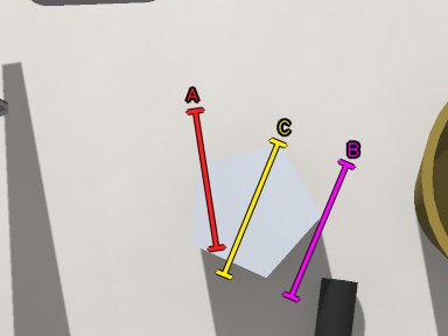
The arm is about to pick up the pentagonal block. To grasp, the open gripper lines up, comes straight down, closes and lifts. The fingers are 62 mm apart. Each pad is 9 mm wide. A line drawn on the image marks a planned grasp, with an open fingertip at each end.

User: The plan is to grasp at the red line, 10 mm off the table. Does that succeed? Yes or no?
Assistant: No
